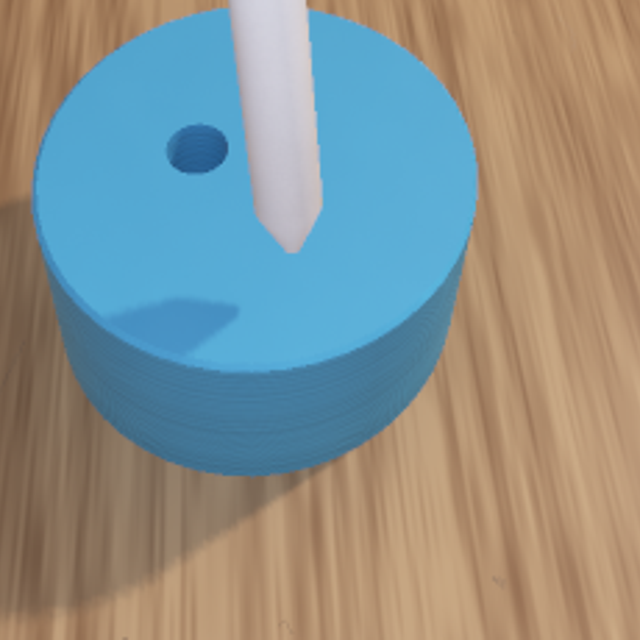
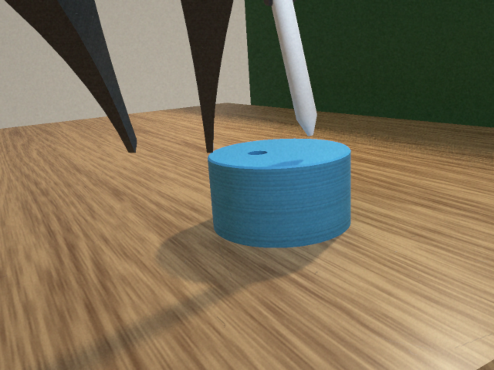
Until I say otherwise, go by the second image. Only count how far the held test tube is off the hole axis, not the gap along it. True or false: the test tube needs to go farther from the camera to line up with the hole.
True

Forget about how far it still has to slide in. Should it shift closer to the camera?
No

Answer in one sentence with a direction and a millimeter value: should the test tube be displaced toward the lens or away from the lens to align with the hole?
It should be displaced 17 mm away from the lens.

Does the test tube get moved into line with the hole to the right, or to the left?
left

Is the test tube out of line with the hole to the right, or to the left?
right

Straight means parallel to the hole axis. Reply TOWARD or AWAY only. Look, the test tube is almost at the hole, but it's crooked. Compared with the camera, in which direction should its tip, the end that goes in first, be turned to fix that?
AWAY

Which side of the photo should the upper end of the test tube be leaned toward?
The right.

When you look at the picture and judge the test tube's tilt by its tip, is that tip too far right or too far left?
The tip is too far right.
